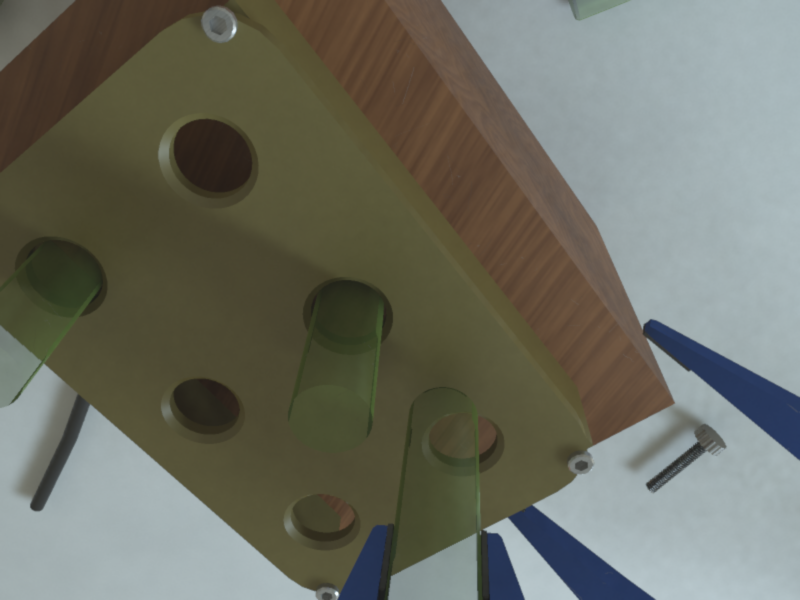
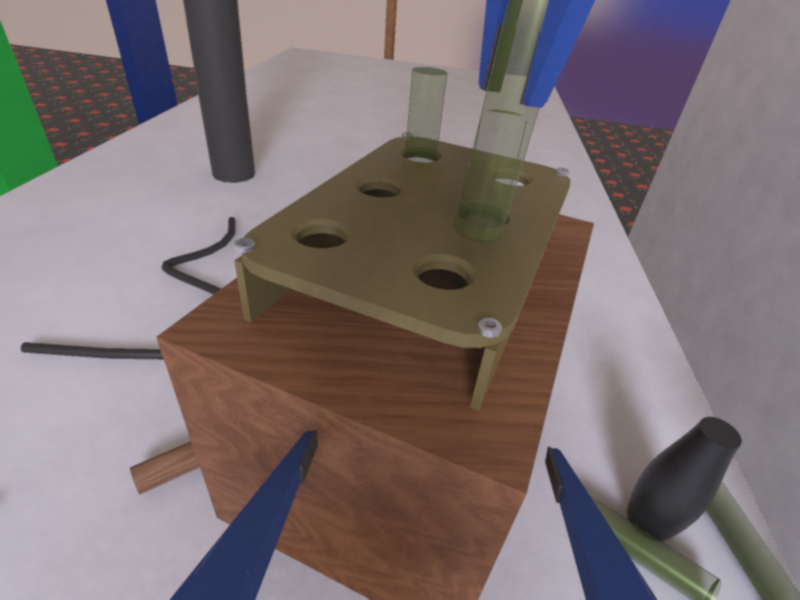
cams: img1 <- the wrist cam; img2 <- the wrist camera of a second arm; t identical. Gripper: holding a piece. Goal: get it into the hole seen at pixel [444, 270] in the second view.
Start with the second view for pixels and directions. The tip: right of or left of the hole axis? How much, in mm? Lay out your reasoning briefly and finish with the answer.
Tip at (477, 232), hole at (444, 270)
Gap along the axis ≈ 7.7 mm
Pushed straight in, it lands at (472, 253)
Its miss has a component of 24.8 px right
Scale that way ≈ 3.13 px/mm
Offset = 24.8 / 3.13 = 7.9 mm
So: 7.9 mm right
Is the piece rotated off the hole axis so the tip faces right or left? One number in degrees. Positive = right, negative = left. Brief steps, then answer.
Tip at (477, 232)
50 mm back along its center line: (523, 59)
If it were straight, that would be at (511, 60)
The difference has a component of 12.3 px right
At about 3.89 px/mm, that's 12.3 / 3.89 = 3.2 mm
Its rear end leans asin(3.2 / 50) = 4° that way, so its tip points left
So: -4
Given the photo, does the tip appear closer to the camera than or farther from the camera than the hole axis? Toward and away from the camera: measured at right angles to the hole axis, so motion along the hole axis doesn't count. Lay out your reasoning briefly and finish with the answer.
The second view: tip at (477, 232), hole at (444, 270)
The first view: tip at (443, 415), hole at (463, 444)
Let g be the gap along the axis, d the offset away from the second view's camera, and s the offset to the right in the second view
s ≈ 7.9 mm
In the second view it looks 13.6 mm out along the axis: 0.84 g + 0.55 d - 0.02 s = 13.6
In the first view it looks -6.7 mm out along the axis: 0.64 g - 0.54 d - 0.55 s = -6.7
Solving: g = 7.6 mm, d = 13.4 mm
So: farther
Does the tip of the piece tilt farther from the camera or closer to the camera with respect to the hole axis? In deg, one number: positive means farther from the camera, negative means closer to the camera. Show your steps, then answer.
If it were straight, the piece would be seen about 62° from end-on
It's seen about 69° from end-on
Its rear end leans 69 - 62 = 7° farther from the camera, so its tip points closer to the camera
So: -7
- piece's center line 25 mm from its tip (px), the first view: (439, 481)
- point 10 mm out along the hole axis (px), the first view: (464, 473)
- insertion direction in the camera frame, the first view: [0.03, -0.49, 0.87]
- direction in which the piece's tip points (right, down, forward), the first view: [0.08, -0.38, 0.92]
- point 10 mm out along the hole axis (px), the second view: (448, 243)
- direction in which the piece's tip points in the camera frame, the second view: [-0.17, 0.83, 0.53]
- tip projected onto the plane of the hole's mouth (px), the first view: (442, 394)
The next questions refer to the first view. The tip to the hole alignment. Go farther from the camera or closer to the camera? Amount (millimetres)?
15.0 mm farther
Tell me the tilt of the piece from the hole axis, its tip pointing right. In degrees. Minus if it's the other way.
+2
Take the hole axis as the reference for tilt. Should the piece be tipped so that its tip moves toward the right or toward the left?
Its tip should move toward the left.
